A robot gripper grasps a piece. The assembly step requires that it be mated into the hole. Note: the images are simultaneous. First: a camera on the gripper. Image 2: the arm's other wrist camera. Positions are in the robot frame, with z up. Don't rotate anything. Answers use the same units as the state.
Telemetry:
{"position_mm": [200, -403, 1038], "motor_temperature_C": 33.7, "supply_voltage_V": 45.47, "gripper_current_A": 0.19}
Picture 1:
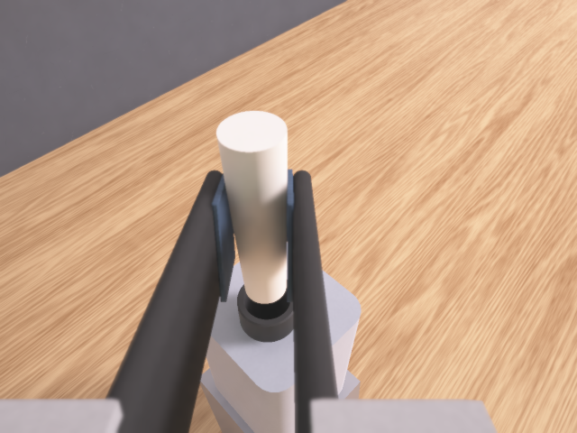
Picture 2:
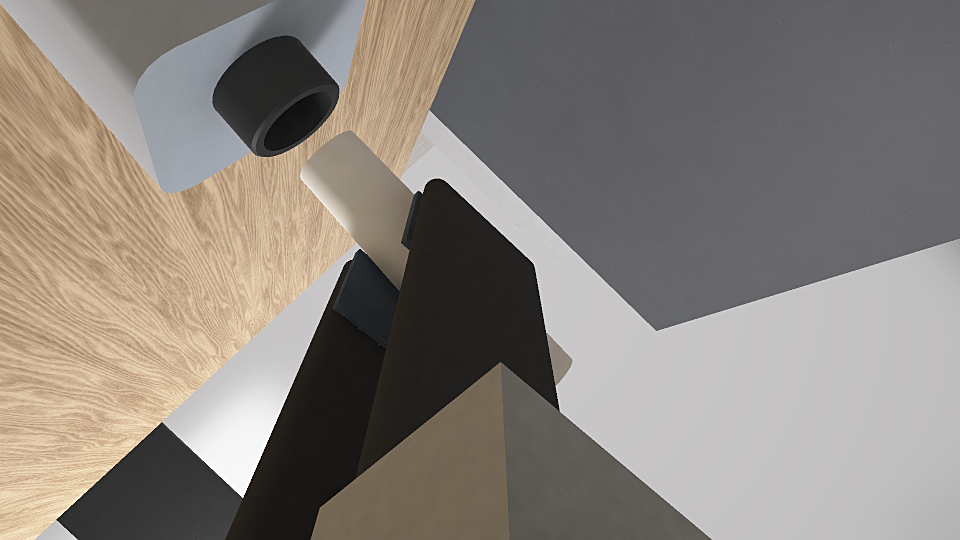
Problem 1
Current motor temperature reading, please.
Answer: 33.7 C
